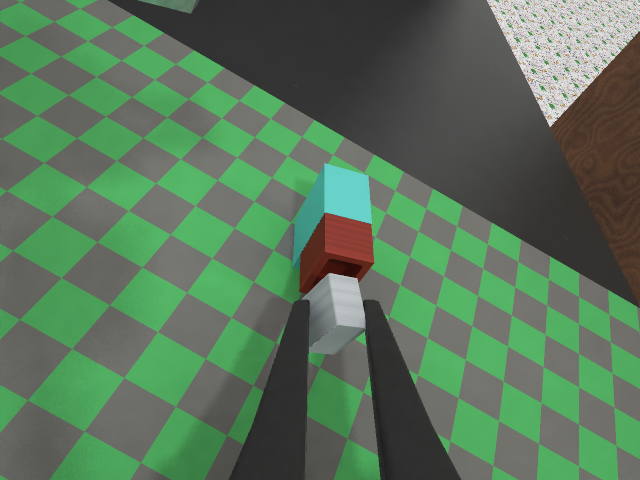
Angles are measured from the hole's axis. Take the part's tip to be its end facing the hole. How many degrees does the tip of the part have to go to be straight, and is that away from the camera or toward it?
3.6°, away from the camera
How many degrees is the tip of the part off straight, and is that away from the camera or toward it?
3.6°, toward the camera
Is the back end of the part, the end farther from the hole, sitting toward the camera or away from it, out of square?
Away from it
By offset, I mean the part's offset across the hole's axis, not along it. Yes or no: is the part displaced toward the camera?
Yes
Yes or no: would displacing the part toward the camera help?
No
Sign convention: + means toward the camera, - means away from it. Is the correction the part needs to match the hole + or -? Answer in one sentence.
The correction is -.
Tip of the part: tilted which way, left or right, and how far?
8.2° to the left
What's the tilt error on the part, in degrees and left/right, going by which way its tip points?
8.2° left
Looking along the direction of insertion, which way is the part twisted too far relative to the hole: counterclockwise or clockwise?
clockwise
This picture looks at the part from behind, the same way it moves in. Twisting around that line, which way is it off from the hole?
Clockwise.
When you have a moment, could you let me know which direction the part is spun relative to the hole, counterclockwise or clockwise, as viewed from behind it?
Clockwise
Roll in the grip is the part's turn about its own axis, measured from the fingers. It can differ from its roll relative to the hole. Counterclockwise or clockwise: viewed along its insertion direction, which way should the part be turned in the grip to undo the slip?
It should be turned counterclockwise in the grip.
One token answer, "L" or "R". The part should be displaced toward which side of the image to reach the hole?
R
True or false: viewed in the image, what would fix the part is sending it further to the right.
True
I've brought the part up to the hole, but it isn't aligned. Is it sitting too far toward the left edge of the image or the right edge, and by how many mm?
The left edge, 3.1 mm
